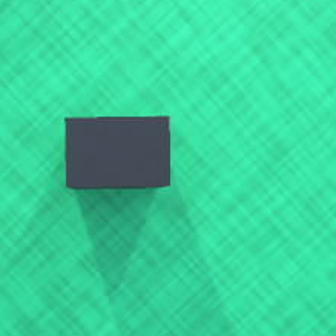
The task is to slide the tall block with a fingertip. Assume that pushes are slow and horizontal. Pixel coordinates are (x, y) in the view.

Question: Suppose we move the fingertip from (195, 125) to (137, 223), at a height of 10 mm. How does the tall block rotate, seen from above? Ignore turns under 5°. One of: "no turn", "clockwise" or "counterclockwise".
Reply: clockwise
